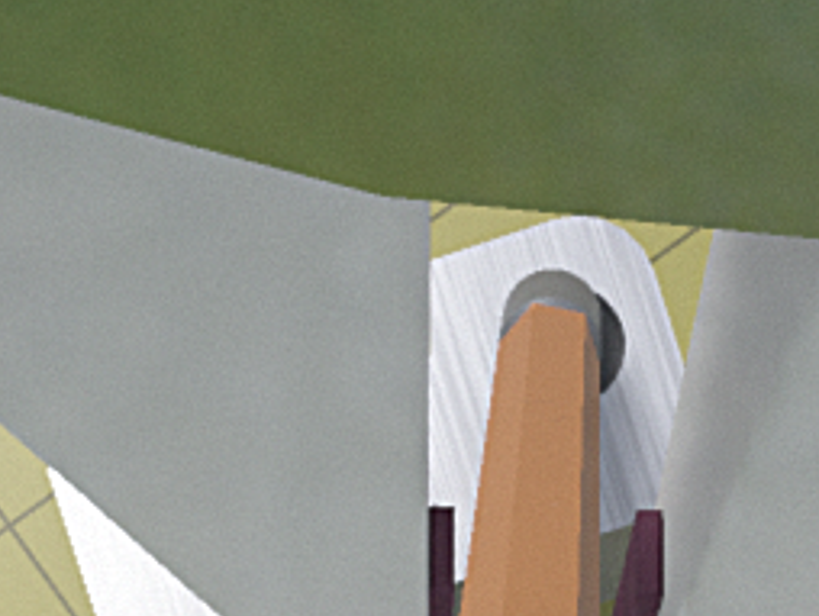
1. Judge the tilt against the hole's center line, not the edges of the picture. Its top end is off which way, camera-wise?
Toward the camera.
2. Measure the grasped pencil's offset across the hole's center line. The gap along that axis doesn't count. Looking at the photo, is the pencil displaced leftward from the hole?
Yes
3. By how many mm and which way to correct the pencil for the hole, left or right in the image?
2.0 mm right
